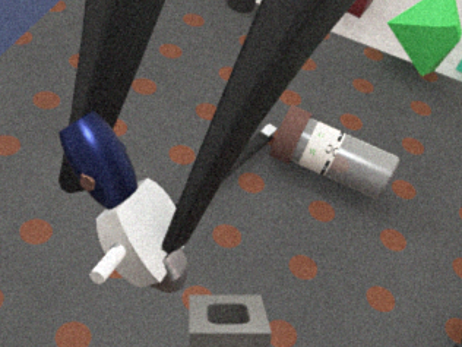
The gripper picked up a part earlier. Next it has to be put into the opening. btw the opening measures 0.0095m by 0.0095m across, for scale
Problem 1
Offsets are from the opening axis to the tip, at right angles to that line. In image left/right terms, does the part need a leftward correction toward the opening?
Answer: No

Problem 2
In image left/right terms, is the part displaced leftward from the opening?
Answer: Yes

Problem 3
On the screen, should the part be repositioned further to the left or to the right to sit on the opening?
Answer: It should be repositioned further to the right.

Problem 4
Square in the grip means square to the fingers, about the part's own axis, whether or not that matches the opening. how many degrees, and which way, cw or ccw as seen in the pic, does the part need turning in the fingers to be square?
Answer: 11.8° cw

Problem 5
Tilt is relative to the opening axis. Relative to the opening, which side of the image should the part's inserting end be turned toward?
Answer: Left

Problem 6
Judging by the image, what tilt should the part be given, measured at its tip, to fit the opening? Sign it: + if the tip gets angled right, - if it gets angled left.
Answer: -28.0°

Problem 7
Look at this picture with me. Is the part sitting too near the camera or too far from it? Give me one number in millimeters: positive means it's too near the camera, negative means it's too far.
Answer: -7 mm

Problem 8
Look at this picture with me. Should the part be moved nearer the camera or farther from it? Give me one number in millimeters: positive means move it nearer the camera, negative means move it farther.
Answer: +7 mm

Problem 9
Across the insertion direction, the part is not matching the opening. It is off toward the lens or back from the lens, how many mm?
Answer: Back from the lens, 7 mm.

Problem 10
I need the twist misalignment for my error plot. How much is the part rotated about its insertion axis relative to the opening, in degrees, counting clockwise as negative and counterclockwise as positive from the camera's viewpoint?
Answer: -22.9°

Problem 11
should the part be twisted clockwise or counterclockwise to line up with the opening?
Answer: counterclockwise
